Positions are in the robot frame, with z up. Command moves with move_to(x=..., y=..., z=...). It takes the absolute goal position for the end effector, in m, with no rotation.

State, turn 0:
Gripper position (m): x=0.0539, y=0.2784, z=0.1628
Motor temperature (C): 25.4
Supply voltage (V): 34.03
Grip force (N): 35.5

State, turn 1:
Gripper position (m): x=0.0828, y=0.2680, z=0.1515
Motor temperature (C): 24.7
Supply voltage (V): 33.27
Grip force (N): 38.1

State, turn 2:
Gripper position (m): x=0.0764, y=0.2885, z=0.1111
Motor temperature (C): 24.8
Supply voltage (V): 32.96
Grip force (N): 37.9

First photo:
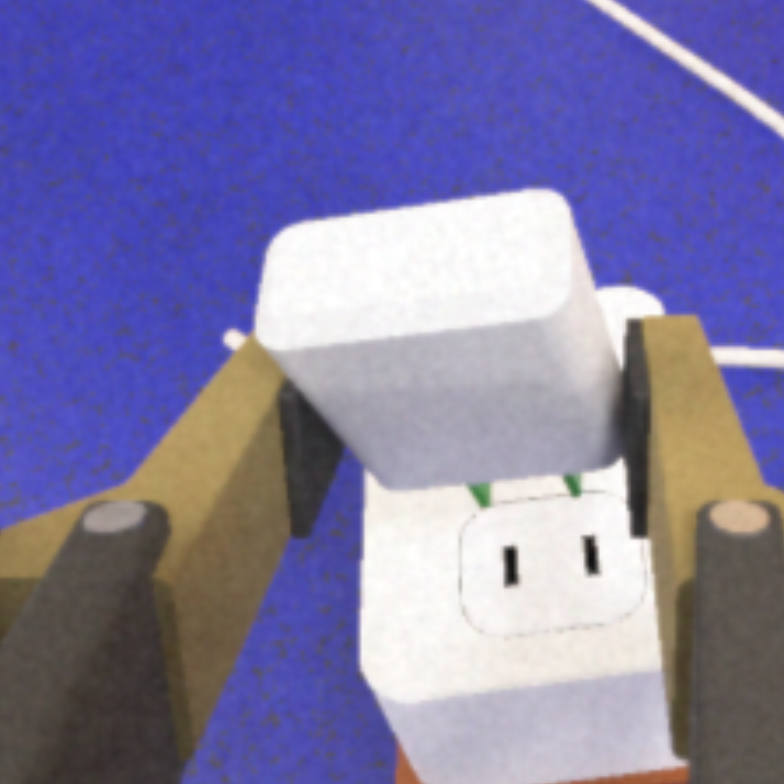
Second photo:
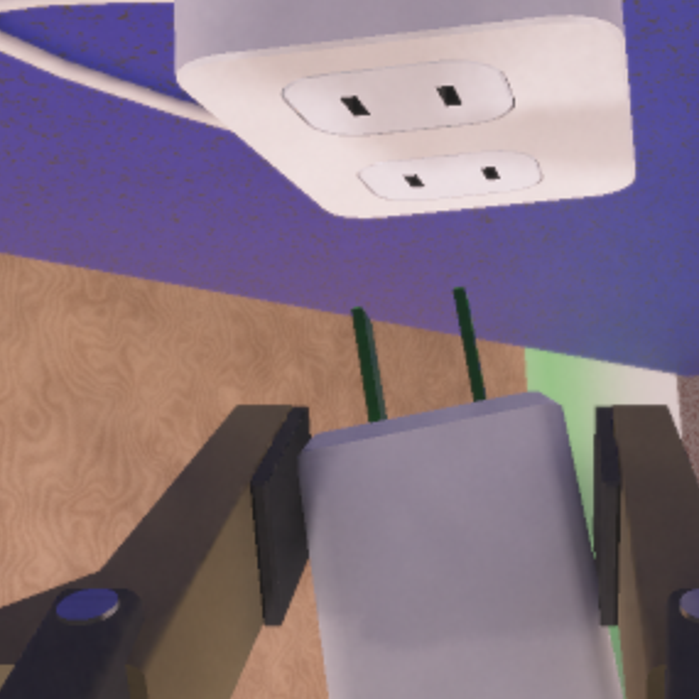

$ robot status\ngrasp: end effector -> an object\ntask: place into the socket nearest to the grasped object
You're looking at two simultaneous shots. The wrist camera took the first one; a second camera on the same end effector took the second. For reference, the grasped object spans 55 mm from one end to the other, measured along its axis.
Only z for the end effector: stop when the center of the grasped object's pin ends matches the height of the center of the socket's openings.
move_to(x=0.0764, y=0.2885, z=0.0833)
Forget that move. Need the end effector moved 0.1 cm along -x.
move_to(x=0.0754, y=0.2885, z=0.1111)
